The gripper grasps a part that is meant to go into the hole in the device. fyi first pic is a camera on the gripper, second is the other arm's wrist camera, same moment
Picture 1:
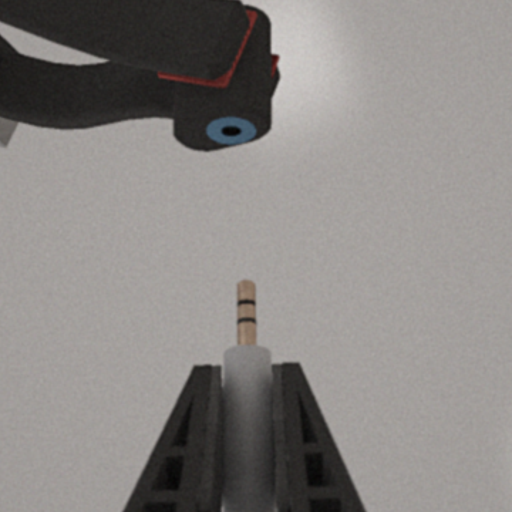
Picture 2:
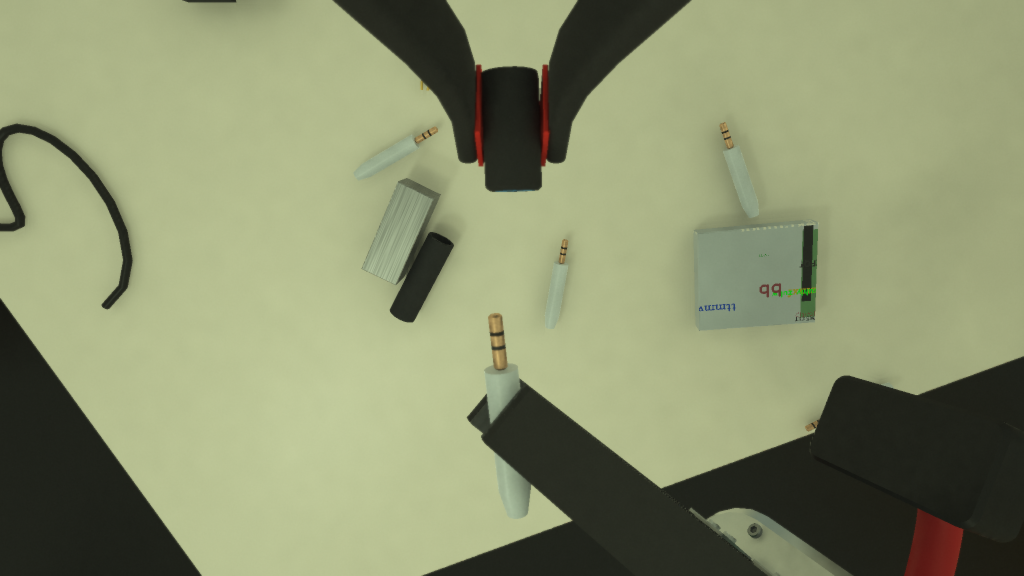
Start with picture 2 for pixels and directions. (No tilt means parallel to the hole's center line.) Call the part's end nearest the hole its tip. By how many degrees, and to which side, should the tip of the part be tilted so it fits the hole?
4° to the right
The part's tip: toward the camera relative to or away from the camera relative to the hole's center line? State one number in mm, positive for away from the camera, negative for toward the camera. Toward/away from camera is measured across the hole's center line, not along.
1
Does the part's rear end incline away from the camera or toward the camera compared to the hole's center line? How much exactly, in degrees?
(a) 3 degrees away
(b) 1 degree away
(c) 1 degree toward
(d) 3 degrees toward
a
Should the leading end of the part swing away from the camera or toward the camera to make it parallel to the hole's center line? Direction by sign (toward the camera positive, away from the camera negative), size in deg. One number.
-3
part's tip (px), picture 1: (246, 282)
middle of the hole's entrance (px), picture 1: (231, 131)
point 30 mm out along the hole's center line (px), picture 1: (228, 273)
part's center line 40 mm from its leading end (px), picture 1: (249, 507)
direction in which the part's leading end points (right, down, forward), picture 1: [-0.02, -0.86, 0.51]
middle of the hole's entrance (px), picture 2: (514, 190)
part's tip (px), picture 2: (494, 314)
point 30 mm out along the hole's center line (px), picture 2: (519, 315)
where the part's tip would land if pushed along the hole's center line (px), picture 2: (489, 191)
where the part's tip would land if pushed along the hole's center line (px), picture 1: (247, 145)
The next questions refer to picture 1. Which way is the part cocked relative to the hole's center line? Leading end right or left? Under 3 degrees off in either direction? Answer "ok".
ok
